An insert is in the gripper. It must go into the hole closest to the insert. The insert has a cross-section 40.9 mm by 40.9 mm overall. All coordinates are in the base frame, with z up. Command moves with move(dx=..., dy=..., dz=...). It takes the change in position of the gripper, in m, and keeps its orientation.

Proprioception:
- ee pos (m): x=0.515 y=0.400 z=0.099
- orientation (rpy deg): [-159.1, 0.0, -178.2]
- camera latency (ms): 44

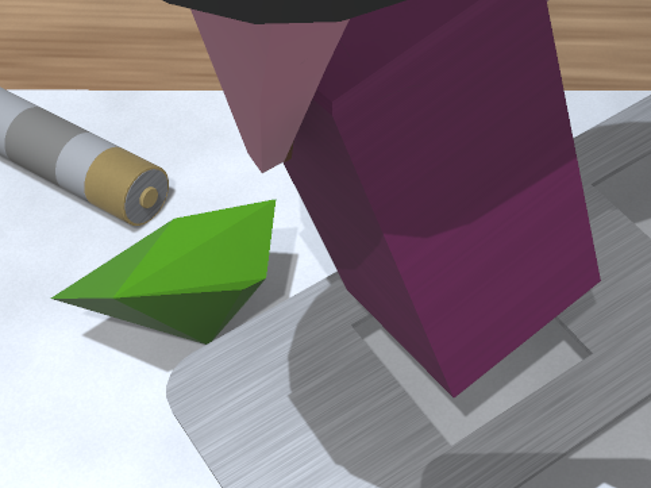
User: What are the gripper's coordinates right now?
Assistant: x=0.515 y=0.400 z=0.099
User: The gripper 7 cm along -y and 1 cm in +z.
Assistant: move(dx=0.000, dy=-0.070, dz=0.010)
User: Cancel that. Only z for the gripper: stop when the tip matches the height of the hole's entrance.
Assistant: move(dx=0.000, dy=0.000, dz=-0.022)
